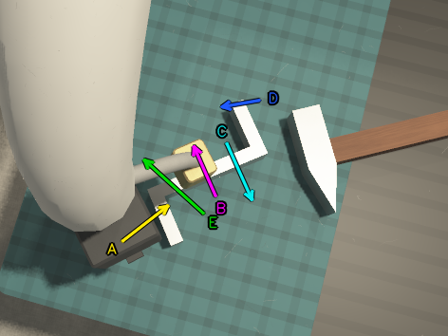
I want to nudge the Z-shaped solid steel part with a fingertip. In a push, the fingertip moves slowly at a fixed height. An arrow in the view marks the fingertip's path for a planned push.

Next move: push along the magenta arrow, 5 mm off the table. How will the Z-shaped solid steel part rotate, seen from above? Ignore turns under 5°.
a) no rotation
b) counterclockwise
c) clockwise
a
